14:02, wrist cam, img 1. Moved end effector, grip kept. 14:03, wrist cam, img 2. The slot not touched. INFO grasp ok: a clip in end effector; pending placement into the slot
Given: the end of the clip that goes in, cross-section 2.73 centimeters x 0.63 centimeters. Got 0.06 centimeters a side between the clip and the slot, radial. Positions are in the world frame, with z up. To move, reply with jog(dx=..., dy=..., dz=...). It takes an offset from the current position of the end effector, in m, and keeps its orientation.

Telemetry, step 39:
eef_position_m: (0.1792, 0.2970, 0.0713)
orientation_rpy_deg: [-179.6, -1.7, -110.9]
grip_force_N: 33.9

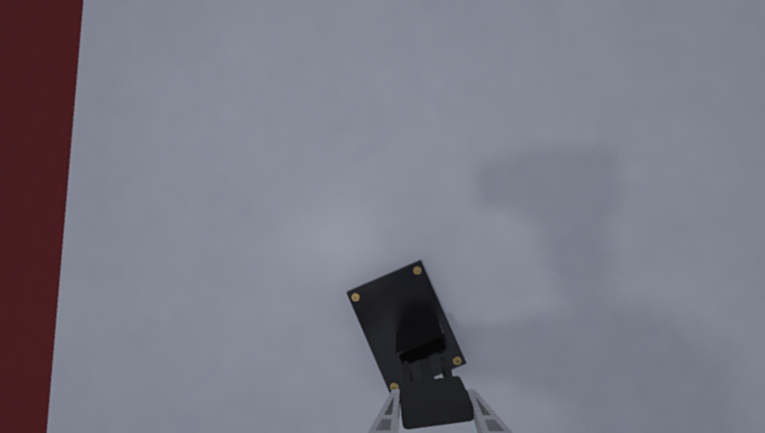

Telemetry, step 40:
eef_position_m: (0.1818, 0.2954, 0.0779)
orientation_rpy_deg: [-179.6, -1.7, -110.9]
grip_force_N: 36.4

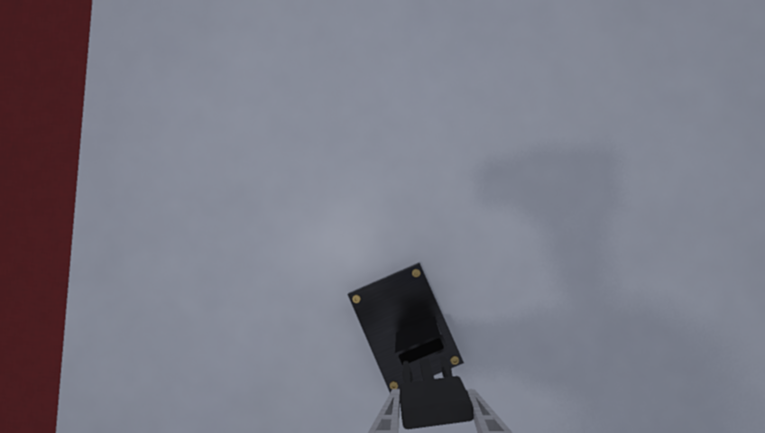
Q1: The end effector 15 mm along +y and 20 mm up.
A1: jog(dx=0.0000, dy=0.0150, dz=0.0200)
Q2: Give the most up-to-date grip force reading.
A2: 36.4 N
